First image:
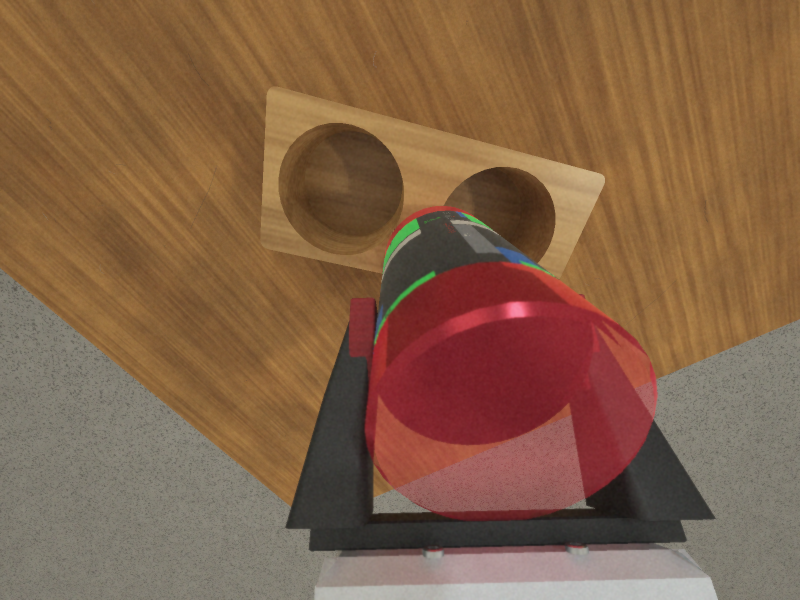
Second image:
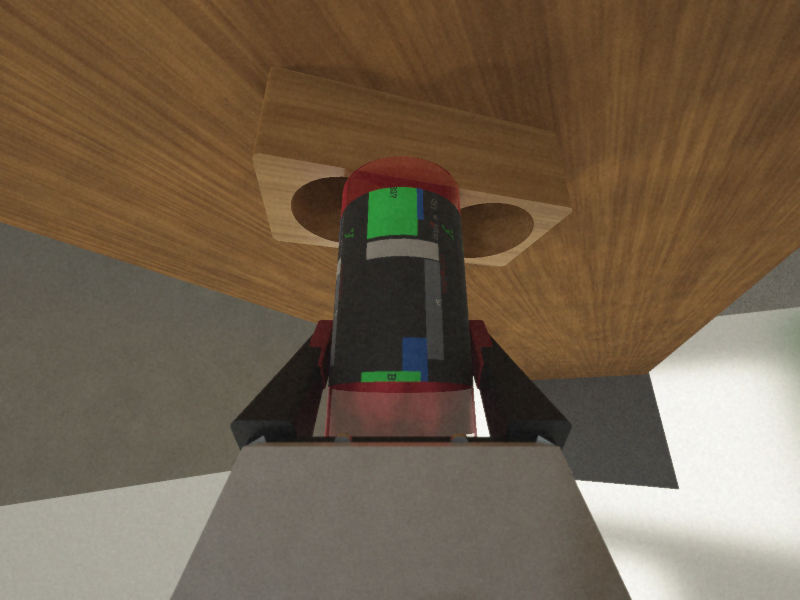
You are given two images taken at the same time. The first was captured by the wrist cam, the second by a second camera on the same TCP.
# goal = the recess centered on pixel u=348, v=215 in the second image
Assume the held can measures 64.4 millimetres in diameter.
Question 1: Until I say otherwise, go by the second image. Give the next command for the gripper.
Move the held can 30.3 mm left and 20.7 mm farther from the camera. Then push it straight in.
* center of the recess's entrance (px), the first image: (495, 231)
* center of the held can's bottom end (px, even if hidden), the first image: (438, 261)
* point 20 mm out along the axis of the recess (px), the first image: (506, 239)
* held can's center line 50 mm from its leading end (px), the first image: (452, 294)
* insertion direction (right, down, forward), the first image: [-0.01, -0.42, 0.91]
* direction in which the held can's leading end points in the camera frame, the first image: [-0.01, -0.42, 0.91]
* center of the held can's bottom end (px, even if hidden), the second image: (401, 197)
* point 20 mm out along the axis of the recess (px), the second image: (346, 244)
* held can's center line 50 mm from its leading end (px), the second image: (401, 279)
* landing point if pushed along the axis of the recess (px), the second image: (401, 197)
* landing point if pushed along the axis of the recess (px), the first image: (438, 261)
